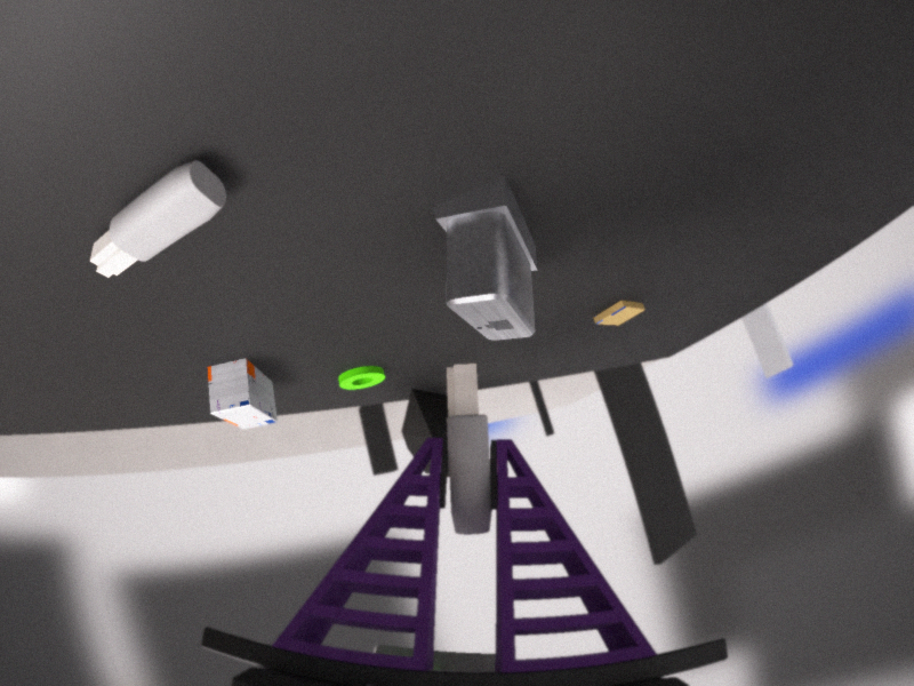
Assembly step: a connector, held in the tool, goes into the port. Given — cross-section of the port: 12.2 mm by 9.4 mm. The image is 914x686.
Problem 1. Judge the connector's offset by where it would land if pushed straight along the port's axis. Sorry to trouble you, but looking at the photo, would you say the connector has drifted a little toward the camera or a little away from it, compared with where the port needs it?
toward
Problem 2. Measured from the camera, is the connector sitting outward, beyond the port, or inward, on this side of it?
Inward
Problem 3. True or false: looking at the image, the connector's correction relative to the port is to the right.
True
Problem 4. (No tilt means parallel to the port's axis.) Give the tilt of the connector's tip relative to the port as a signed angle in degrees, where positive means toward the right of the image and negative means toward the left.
-1.9°
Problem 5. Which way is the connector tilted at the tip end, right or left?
Left
